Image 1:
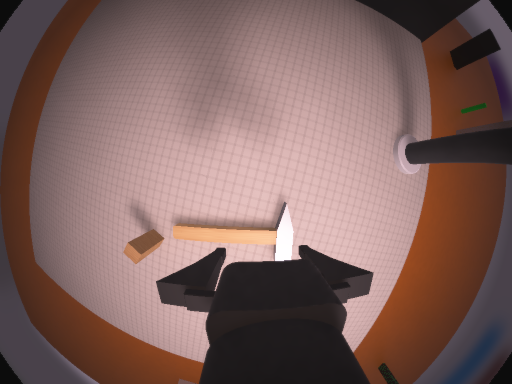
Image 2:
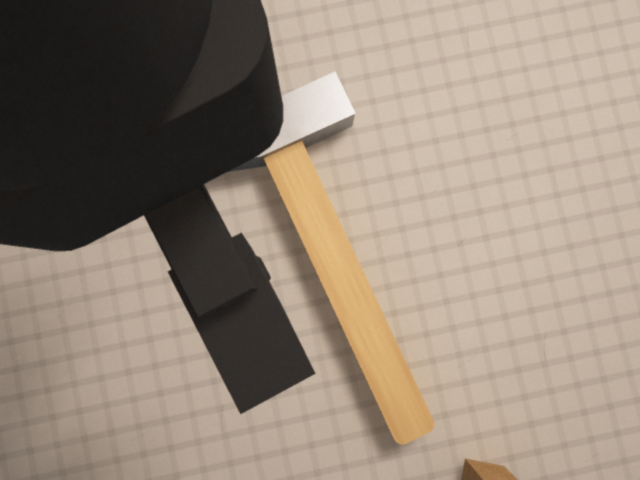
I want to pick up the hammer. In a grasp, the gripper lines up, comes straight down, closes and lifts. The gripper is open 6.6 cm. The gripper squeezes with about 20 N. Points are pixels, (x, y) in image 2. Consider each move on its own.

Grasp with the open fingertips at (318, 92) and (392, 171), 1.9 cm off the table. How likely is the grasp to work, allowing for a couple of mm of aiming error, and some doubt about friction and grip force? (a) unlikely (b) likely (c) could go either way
a

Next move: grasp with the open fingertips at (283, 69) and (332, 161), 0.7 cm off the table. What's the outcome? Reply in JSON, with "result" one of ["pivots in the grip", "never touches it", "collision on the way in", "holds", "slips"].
{"result": "holds"}

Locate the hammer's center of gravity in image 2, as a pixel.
(286, 145)
